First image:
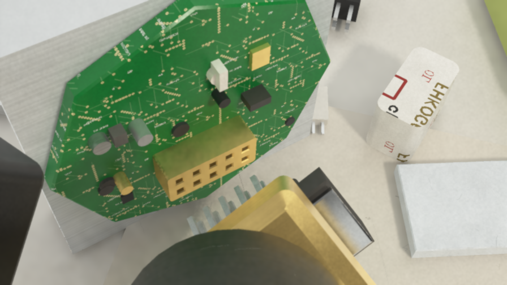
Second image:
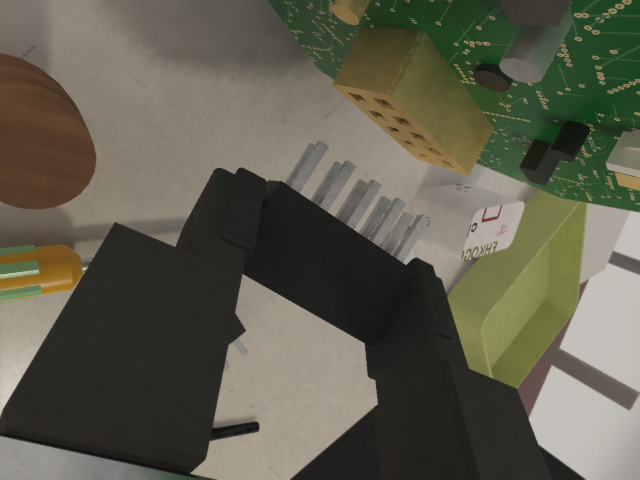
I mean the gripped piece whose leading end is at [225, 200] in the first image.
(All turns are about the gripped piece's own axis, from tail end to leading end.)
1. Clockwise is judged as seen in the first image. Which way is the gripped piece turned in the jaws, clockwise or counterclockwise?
counterclockwise

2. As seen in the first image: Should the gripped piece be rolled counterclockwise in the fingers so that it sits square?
no

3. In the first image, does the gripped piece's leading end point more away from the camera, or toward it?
away
